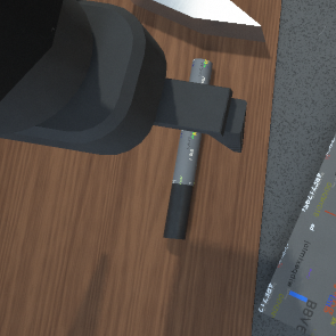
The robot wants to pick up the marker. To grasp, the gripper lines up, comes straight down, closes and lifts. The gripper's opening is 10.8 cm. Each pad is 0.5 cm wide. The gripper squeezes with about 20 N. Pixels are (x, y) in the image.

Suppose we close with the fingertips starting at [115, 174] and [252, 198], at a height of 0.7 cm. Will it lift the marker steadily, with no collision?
Yes
